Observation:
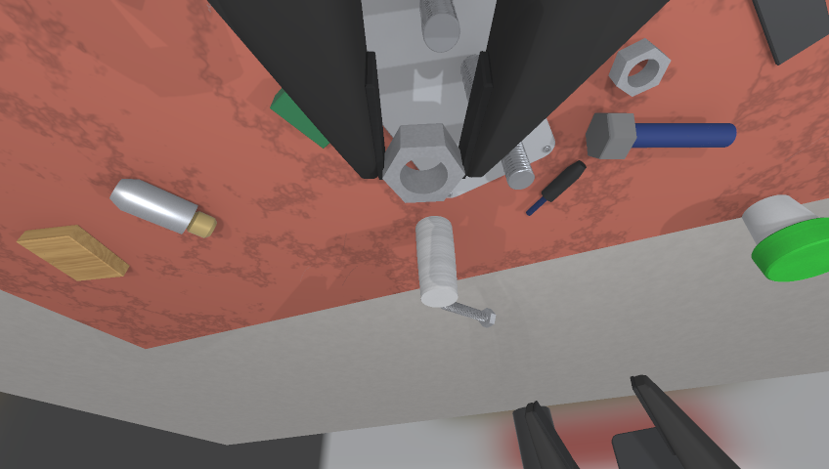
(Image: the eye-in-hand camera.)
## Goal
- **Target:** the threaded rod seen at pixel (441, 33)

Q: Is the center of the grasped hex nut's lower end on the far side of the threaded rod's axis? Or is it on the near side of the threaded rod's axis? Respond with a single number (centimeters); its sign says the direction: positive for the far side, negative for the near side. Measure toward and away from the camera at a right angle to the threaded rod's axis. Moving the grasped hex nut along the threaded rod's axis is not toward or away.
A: 1.68
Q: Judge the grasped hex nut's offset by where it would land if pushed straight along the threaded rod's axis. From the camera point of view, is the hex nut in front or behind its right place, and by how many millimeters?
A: Behind, 16.8 mm
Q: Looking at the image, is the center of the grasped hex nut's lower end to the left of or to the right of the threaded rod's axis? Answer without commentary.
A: Left
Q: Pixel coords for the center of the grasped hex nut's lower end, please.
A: (422, 152)
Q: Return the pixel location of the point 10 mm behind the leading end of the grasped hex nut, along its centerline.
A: (423, 176)
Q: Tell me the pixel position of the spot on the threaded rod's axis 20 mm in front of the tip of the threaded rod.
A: (447, 63)
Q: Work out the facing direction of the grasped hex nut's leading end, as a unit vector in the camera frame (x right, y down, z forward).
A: [-0.03, -0.77, 0.64]
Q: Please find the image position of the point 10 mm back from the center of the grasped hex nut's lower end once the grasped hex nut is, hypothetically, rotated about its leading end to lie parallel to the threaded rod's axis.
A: (423, 176)
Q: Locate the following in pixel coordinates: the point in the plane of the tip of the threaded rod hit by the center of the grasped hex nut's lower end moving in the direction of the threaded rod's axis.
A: (417, 89)
